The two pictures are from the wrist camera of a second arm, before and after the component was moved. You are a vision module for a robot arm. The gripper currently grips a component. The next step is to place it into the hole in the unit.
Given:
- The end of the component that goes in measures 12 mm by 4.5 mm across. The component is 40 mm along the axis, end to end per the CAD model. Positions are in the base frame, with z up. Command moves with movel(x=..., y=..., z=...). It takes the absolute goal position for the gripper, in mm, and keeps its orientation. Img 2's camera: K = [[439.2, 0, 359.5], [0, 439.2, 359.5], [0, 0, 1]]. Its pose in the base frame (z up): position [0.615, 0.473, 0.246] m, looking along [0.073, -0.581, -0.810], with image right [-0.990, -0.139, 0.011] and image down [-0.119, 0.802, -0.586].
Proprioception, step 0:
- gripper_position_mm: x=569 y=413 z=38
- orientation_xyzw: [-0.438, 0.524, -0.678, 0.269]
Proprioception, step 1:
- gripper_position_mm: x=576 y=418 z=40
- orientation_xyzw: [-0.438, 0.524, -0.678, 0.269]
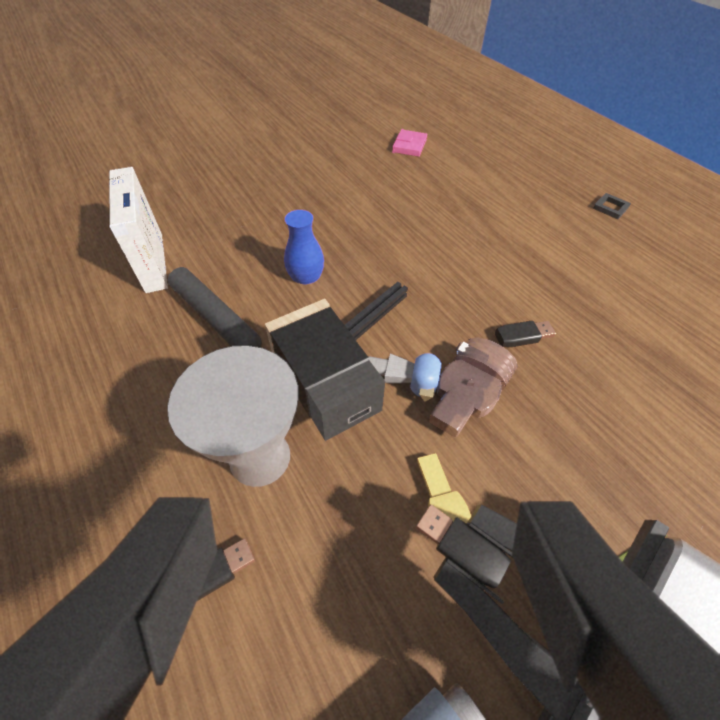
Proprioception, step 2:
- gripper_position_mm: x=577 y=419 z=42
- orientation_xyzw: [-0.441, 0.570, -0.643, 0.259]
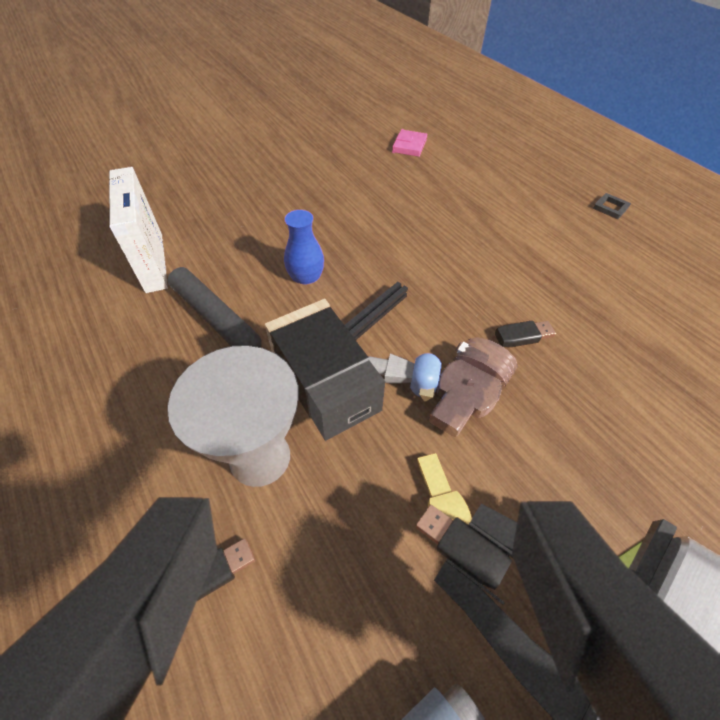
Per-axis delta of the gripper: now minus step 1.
x=1 y=1 z=2
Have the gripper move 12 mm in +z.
movel(x=577, y=419, z=54)
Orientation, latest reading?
[-0.441, 0.570, -0.643, 0.259]
